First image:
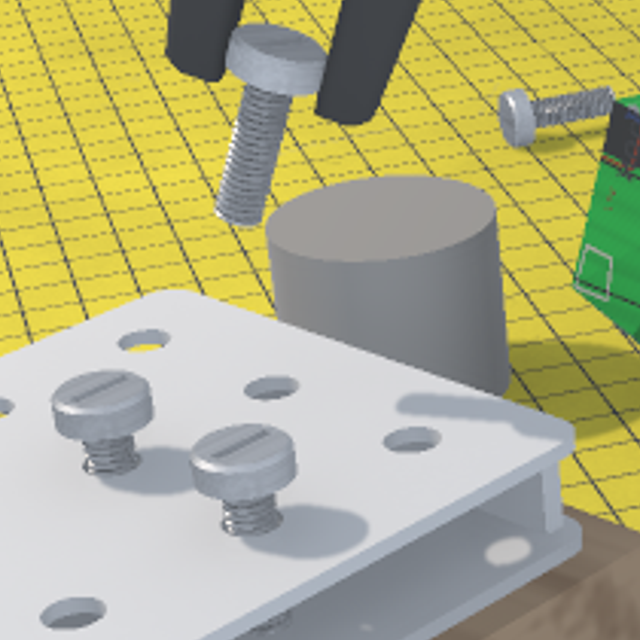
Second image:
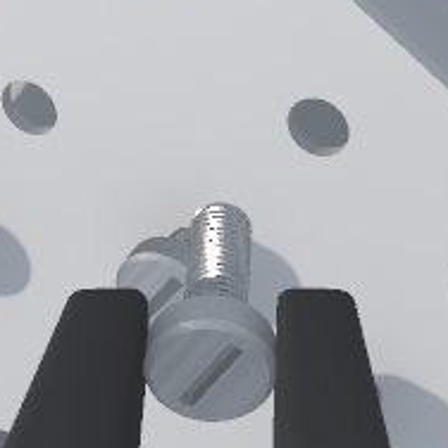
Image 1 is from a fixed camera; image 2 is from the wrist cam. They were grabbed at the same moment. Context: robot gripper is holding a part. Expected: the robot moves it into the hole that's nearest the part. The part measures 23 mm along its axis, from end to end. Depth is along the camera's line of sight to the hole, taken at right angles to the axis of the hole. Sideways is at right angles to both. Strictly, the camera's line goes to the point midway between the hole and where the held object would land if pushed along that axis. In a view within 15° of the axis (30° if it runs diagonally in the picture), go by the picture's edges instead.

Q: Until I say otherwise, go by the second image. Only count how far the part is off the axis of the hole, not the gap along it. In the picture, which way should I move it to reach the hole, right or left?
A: right
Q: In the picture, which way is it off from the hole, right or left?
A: left
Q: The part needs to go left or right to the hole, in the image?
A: Right
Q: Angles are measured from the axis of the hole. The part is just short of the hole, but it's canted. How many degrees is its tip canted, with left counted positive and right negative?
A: +18°
